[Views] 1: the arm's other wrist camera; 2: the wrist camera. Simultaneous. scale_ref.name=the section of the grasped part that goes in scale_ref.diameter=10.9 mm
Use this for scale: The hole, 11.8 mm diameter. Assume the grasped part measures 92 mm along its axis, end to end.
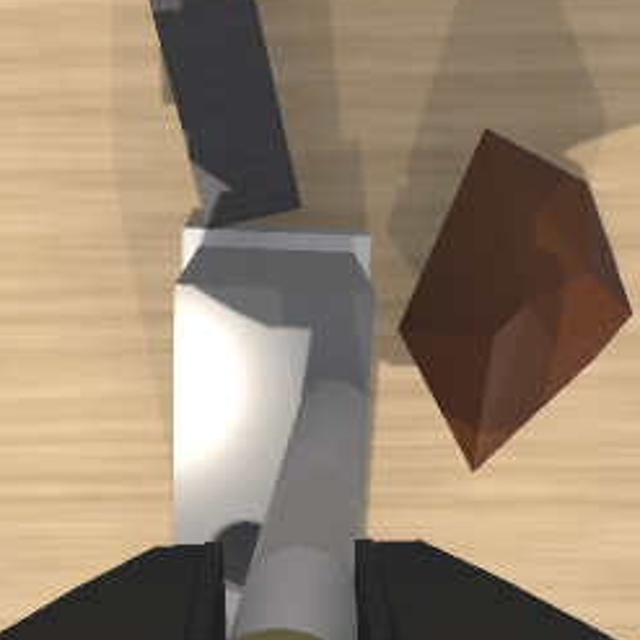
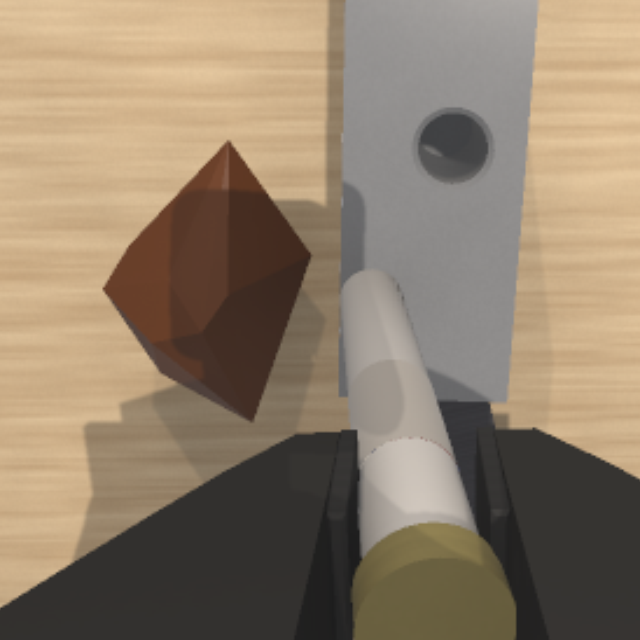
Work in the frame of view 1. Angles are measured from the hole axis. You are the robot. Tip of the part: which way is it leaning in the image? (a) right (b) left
a
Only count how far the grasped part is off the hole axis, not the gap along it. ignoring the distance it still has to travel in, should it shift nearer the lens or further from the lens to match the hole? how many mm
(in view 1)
further from the lens, 25 mm
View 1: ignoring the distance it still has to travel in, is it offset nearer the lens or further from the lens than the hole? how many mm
nearer the lens, 25 mm
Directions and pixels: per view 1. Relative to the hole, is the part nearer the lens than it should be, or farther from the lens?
Nearer
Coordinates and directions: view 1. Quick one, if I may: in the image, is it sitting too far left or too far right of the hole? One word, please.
right
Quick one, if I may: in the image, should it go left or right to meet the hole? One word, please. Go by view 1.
left
